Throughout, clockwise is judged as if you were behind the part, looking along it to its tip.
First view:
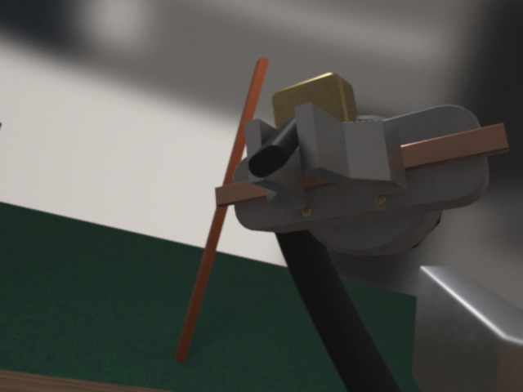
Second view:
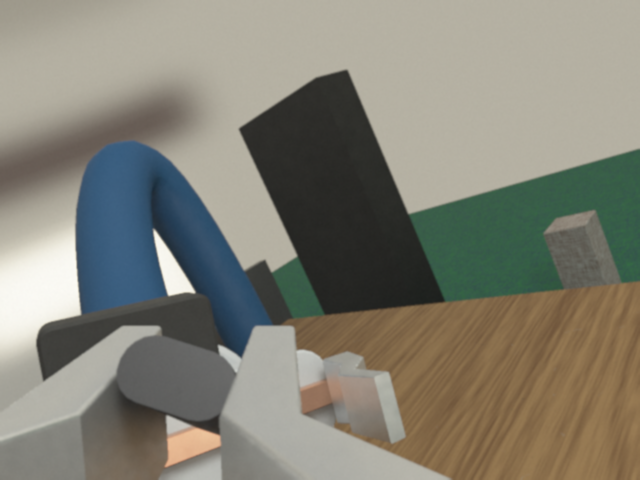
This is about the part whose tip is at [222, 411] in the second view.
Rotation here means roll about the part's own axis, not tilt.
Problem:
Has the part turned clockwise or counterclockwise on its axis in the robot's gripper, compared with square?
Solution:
Clockwise
